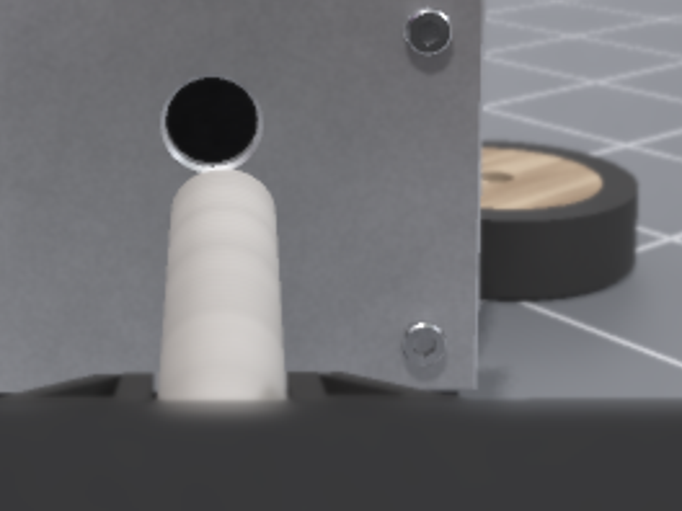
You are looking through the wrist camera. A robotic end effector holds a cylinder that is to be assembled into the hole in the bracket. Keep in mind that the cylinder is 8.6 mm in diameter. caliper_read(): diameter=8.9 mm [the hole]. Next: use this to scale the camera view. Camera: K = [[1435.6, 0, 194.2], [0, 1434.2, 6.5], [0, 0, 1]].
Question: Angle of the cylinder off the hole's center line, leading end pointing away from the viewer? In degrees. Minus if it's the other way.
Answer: -12.6
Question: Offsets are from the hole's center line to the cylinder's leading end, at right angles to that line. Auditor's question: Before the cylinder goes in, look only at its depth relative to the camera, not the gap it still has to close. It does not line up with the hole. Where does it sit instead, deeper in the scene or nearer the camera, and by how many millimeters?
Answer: Deeper in the scene, 2.1 mm
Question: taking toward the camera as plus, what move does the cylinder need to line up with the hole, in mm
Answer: +2.1 mm
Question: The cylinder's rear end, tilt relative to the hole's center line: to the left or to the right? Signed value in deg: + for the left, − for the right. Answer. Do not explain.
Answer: +0.7
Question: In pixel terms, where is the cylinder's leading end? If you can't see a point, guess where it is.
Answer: [223, 210]
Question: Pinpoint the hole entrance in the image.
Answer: [211, 123]
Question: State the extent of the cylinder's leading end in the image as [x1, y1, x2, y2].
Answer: [180, 172, 266, 247]
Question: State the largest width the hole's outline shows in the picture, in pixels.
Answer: 93
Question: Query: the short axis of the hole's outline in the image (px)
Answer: 89
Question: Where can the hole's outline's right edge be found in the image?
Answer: [258, 123]
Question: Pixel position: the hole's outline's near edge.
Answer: [211, 78]
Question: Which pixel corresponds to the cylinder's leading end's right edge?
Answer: [266, 210]
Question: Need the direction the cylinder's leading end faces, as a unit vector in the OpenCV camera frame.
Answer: [0.02, -0.39, 0.92]
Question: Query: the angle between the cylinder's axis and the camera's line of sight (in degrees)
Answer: 30.7
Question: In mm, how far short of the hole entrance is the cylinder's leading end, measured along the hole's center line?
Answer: Hard to tell from nearly end-on: roughly 10 to 25 mm. A look from the side would help.
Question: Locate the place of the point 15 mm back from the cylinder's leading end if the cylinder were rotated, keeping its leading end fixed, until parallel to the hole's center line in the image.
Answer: [224, 275]
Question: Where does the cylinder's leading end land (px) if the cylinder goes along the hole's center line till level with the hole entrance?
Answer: [221, 145]
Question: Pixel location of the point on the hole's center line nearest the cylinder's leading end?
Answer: [211, 185]
